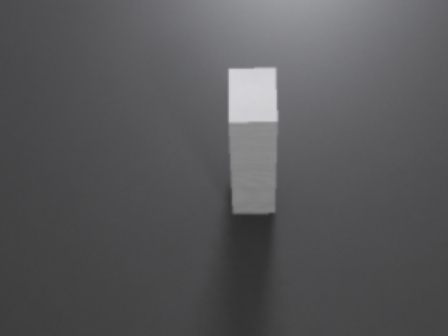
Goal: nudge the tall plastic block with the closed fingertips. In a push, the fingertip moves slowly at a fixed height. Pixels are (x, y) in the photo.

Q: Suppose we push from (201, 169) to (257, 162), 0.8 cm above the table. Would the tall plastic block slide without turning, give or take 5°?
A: No
